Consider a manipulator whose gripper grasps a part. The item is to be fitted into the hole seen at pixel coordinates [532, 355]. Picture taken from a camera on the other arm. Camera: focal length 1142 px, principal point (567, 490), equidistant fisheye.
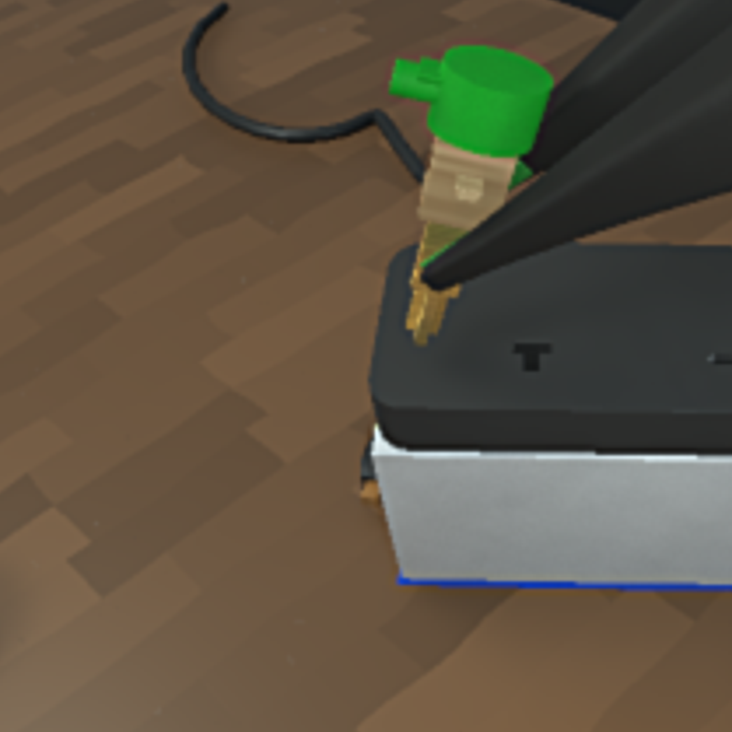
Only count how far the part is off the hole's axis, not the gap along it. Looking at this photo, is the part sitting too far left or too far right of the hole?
It's sitting too far left.
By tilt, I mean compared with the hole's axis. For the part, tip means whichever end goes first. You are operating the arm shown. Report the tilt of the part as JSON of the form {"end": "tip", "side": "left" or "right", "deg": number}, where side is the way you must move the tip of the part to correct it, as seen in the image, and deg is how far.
{"end": "tip", "side": "right", "deg": 18}
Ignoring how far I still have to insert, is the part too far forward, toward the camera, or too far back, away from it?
It's too far back.
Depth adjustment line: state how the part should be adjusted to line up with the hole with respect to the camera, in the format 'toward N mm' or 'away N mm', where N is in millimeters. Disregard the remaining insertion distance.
toward 4 mm
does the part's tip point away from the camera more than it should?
no
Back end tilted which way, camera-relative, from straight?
Away from the camera.
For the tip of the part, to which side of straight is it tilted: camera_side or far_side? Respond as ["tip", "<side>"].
["tip", "camera_side"]
